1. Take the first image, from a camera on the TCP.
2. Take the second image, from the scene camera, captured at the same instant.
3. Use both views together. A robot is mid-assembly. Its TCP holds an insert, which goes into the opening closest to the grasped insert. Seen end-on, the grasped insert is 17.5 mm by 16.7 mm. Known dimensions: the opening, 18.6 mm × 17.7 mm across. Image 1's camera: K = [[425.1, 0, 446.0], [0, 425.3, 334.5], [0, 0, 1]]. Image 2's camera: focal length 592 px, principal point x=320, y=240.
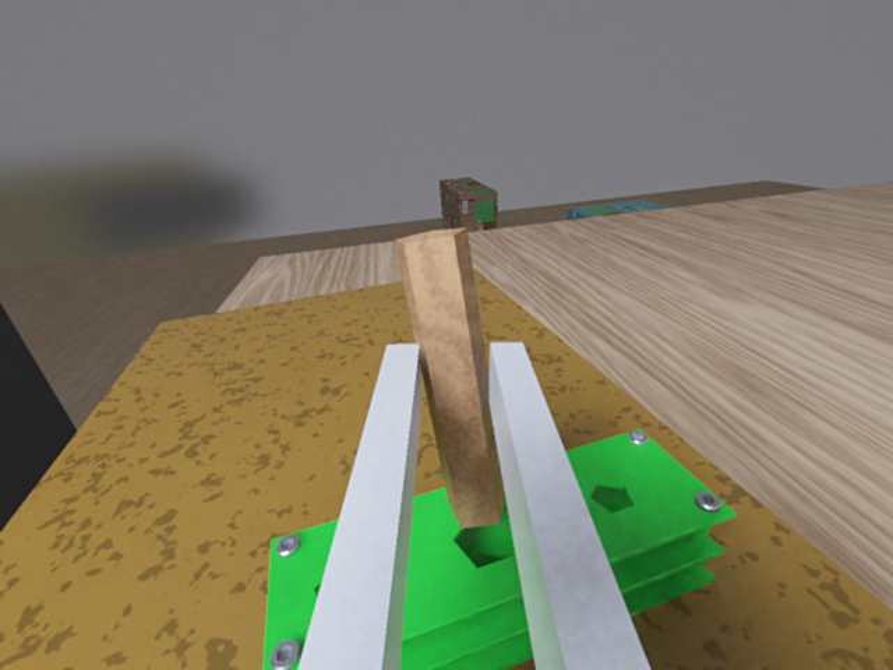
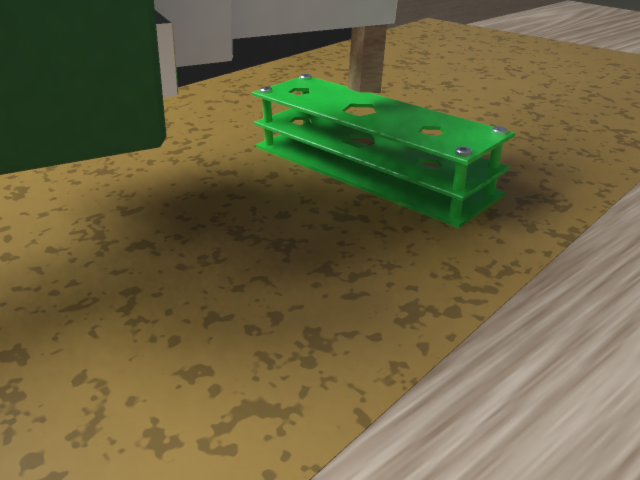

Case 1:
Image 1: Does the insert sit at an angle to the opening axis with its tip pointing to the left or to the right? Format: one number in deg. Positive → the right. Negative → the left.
5

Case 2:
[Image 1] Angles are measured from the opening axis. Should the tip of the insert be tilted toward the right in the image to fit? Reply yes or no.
no

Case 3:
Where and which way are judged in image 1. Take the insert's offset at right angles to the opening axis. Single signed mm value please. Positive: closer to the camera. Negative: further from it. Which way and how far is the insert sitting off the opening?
-3.9

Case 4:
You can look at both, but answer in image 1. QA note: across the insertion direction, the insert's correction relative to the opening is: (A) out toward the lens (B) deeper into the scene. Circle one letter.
A

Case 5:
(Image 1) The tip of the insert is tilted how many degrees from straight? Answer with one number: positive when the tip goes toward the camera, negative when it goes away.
+7°

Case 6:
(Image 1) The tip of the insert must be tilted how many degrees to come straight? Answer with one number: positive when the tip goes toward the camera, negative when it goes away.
-7°

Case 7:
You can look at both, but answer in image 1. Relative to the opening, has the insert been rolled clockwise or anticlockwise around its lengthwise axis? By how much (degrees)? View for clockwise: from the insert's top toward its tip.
17° clockwise

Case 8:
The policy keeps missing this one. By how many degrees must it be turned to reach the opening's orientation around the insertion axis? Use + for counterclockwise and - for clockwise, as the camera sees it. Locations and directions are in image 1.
17°

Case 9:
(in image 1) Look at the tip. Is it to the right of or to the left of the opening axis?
left

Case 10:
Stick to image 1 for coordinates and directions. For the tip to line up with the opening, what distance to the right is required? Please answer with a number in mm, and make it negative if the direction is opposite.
1.8
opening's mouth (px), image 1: x=485, y=538
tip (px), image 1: x=477, y=506
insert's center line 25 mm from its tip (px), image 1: x=465, y=434
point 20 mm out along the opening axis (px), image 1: x=483, y=489
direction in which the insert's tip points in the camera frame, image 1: [0.16, 0.93, 0.34]
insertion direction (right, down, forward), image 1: [0.08, 0.89, 0.45]
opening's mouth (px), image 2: x=360, y=109
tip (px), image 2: x=365, y=89
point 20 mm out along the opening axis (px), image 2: x=361, y=69
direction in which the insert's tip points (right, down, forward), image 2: [-0.05, 0.91, 0.41]
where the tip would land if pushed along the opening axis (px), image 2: x=365, y=106
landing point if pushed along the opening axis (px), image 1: x=479, y=527
